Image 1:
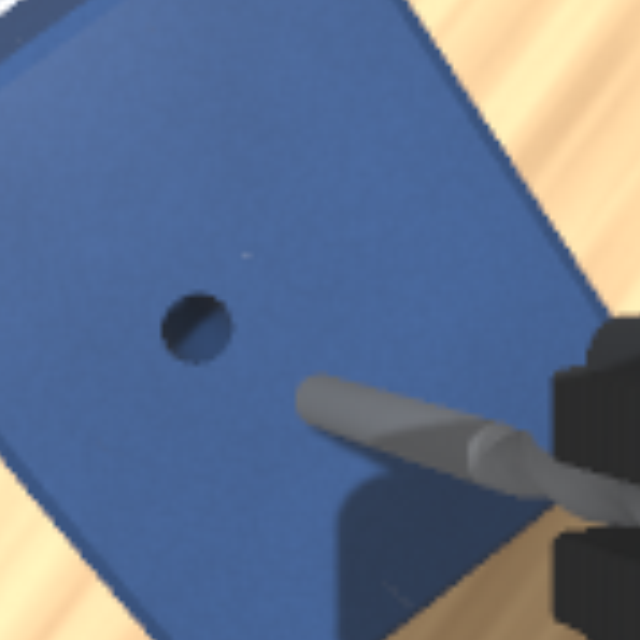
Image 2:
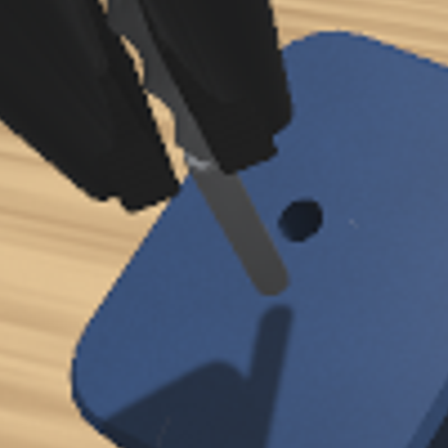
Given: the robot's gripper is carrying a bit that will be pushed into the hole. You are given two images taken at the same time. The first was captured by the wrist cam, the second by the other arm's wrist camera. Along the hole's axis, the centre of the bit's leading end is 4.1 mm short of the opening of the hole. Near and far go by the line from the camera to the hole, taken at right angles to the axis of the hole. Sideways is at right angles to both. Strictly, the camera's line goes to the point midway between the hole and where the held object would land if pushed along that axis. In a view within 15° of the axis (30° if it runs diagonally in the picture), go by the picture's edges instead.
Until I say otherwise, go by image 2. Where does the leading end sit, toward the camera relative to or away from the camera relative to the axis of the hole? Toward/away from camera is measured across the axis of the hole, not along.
Toward
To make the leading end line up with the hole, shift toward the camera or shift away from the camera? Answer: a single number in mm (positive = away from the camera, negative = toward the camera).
6.7
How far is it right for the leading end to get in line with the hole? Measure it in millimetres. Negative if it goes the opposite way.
6.7
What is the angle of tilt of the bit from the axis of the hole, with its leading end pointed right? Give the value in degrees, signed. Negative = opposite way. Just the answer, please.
-7
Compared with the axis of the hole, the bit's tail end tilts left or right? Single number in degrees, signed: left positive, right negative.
-7
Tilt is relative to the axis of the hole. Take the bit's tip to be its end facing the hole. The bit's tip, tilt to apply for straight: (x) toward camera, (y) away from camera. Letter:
x
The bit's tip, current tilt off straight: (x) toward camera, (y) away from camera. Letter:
y
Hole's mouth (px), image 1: [197, 329]
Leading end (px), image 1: [318, 399]
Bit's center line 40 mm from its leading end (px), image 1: [592, 484]
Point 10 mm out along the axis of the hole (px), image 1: [225, 363]
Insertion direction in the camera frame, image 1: [-0.38, -0.13, 0.91]
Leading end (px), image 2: [272, 281]
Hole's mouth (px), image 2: [300, 220]
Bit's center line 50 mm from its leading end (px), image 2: [137, 30]
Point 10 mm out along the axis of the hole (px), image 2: [265, 177]
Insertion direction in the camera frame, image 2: [0.26, 0.42, 0.87]
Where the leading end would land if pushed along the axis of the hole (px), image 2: [287, 297]
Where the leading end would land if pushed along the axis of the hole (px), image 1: [304, 384]
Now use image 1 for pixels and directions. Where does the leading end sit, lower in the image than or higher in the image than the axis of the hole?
Lower
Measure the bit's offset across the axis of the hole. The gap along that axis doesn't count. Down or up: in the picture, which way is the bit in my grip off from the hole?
down
